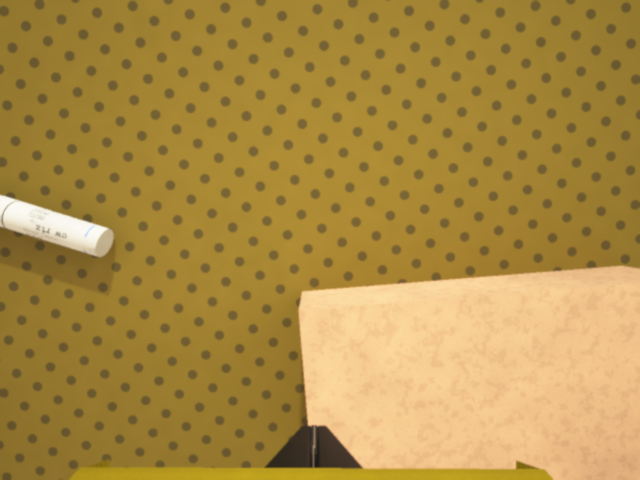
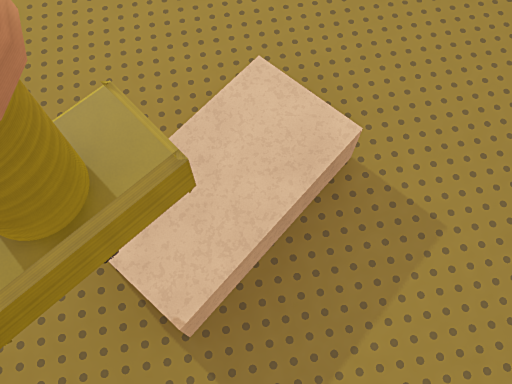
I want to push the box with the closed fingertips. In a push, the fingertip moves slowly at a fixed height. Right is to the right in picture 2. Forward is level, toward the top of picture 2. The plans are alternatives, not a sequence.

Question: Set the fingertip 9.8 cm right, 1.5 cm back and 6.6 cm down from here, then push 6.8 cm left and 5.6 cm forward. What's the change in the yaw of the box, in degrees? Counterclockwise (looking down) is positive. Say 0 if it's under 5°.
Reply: -28

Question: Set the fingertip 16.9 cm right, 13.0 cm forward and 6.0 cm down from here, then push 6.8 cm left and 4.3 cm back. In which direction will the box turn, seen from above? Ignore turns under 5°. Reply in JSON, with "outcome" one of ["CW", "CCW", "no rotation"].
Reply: {"outcome": "no rotation"}

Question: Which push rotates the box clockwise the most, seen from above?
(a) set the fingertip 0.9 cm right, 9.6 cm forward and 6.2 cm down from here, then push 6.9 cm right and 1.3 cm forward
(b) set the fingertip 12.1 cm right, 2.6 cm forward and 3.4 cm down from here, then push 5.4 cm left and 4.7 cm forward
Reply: (a)

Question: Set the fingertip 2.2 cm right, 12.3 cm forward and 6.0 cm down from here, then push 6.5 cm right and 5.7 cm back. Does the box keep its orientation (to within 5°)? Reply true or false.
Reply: false

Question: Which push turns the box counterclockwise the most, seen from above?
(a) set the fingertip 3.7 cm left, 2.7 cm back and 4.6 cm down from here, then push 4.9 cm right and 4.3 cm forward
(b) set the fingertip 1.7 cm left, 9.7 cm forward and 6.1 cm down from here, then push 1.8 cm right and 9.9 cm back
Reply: (b)

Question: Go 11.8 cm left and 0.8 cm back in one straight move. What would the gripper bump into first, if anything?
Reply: Nothing

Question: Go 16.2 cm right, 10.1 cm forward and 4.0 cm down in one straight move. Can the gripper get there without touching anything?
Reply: No

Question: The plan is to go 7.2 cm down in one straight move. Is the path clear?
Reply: No.
